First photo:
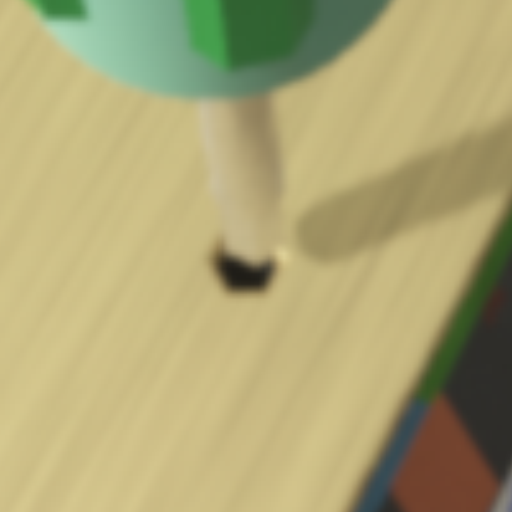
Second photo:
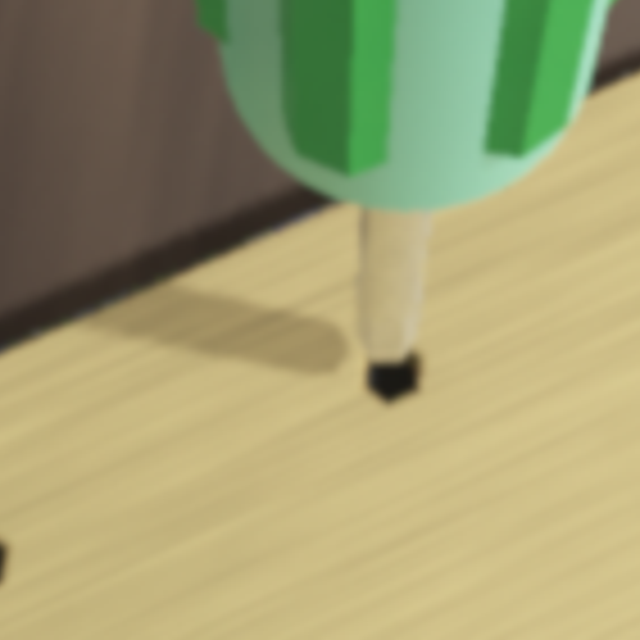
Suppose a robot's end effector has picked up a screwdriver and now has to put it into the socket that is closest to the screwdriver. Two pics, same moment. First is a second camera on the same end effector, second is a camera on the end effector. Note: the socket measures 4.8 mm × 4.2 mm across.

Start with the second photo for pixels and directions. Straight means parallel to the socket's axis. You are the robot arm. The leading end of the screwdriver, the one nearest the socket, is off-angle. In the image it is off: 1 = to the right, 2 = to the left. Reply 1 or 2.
2
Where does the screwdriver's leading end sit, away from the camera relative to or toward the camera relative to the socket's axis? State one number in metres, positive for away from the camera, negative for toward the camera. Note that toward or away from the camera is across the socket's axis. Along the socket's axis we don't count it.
0.001
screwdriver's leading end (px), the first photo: x=254, y=231
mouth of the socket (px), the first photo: x=246, y=259
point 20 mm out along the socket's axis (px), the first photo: x=246, y=158
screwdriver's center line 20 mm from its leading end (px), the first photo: x=241, y=130
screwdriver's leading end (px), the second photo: x=386, y=334
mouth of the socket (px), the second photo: x=391, y=370
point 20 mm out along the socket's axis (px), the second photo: x=385, y=282
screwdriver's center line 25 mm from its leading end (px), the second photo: x=394, y=216
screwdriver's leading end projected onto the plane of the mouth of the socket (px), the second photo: x=388, y=363
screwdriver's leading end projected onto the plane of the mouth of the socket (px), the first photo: x=254, y=264
